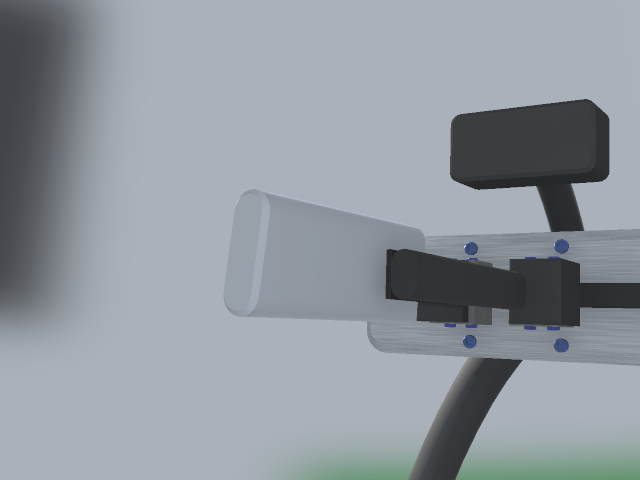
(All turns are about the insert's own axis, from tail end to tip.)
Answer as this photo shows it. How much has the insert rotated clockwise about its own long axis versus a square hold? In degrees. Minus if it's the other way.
7
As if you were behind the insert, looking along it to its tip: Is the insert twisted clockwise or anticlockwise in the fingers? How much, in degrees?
7° anticlockwise
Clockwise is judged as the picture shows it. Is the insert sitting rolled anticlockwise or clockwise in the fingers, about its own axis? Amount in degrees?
7° clockwise
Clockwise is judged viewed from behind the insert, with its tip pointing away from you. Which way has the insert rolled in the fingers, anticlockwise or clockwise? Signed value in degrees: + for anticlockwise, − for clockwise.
7
